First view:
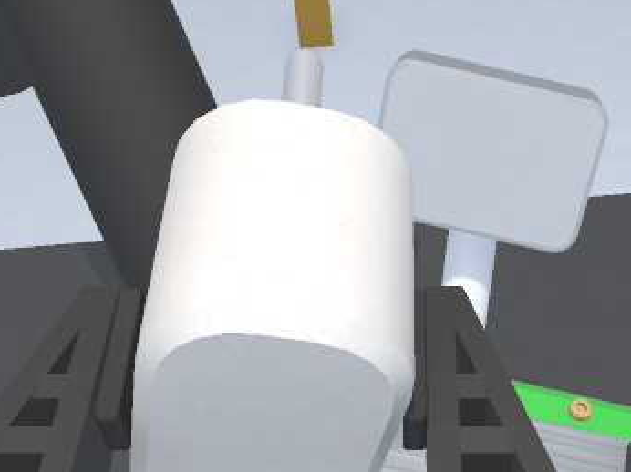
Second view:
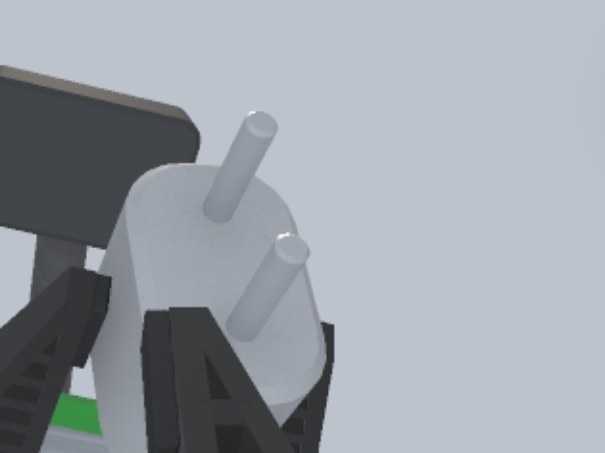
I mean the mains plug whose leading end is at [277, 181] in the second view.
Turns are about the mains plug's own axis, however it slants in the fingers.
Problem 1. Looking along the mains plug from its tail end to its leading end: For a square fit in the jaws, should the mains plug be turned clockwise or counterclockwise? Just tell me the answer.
counterclockwise

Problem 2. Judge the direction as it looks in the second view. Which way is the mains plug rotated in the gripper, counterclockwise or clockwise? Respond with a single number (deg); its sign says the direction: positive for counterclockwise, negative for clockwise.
13

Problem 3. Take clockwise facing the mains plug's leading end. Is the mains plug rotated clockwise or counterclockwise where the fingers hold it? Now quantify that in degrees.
counterclockwise, 13°

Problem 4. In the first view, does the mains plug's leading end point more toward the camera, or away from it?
away

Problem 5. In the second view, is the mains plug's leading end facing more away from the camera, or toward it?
toward
